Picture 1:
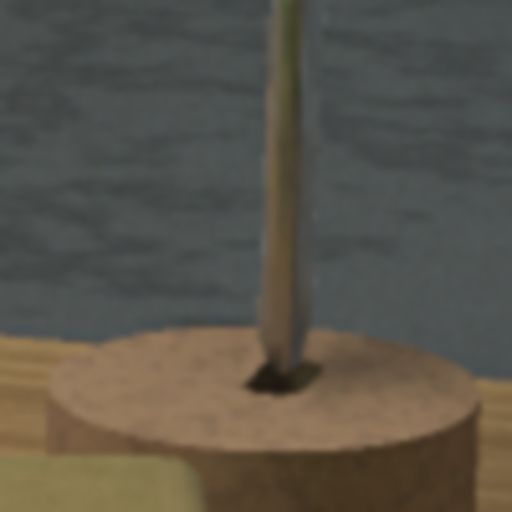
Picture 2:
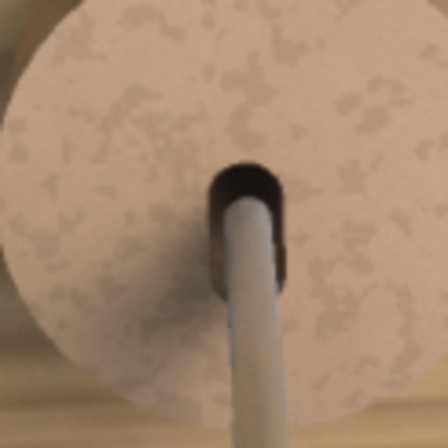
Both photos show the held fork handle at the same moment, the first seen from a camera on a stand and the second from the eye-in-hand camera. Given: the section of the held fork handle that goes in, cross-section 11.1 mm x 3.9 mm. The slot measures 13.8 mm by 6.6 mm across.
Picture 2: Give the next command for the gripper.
It's lined up and straight, so push it straight in.
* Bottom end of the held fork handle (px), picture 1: x=284, y=365
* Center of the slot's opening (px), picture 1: x=283, y=377
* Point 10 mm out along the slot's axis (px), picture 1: x=287, y=285
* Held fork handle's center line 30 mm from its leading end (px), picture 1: x=294, y=86
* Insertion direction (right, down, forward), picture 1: [-0.05, 0.98, 0.17]
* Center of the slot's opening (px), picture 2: x=247, y=237
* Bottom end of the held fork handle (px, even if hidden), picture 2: x=247, y=242
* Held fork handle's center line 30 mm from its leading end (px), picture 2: x=257, y=386
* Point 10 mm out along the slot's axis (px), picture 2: x=250, y=280
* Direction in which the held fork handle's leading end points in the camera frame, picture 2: [-0.07, -0.44, 0.89]
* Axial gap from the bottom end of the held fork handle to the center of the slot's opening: 1.3 mm
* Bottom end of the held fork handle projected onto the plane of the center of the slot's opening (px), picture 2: x=247, y=237
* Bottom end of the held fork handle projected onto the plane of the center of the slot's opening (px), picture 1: x=283, y=377
